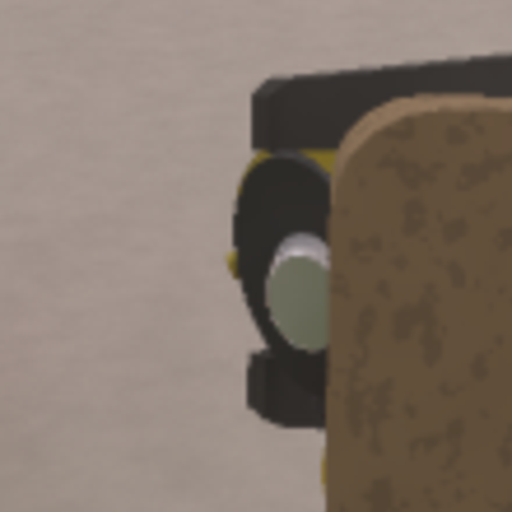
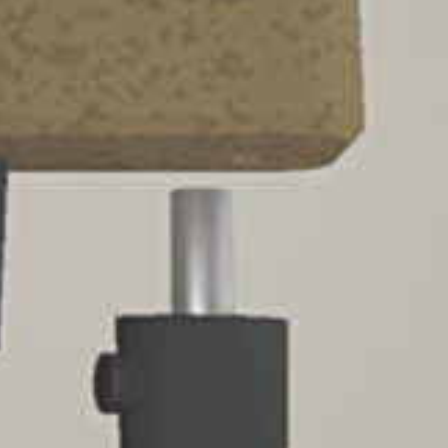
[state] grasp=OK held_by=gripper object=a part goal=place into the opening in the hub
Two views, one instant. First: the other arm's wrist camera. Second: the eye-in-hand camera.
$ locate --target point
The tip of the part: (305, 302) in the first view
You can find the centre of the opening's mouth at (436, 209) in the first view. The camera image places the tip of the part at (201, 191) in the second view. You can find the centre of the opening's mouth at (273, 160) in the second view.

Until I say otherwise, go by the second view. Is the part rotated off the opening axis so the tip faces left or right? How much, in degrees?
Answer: 0 deg
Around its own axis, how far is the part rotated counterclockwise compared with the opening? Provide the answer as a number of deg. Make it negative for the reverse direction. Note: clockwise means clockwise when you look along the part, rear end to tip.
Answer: -19
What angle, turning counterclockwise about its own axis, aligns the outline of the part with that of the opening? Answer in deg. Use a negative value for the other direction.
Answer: 19
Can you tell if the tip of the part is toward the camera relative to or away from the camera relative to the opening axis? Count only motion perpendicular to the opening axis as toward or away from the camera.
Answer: away
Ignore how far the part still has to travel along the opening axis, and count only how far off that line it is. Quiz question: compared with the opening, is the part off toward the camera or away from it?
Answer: Away from it
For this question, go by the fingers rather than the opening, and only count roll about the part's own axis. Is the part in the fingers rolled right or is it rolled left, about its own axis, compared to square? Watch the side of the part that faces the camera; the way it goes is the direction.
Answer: right
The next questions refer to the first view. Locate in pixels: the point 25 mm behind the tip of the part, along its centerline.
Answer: (310, 261)
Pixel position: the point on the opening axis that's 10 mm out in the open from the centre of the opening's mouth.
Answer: (429, 198)
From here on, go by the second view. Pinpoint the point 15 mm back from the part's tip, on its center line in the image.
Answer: (203, 335)
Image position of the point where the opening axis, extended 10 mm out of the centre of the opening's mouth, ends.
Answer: (276, 261)
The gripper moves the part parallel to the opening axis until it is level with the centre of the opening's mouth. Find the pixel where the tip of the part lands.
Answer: (201, 177)
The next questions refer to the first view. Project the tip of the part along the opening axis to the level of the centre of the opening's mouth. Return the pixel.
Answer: (305, 305)
